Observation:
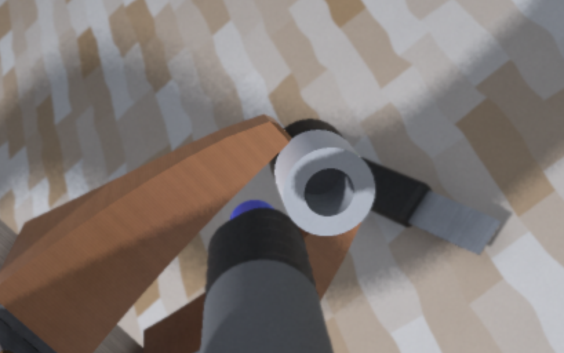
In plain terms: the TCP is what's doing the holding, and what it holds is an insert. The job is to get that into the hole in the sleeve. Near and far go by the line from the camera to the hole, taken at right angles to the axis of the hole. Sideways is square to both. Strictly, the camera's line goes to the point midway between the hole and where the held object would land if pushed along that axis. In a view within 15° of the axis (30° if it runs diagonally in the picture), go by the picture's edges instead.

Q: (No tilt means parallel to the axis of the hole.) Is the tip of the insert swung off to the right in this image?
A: Yes.
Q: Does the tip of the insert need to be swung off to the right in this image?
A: No.
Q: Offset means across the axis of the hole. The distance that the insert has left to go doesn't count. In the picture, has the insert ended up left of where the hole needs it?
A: Yes
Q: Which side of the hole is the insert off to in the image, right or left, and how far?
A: Left, 12.5 mm
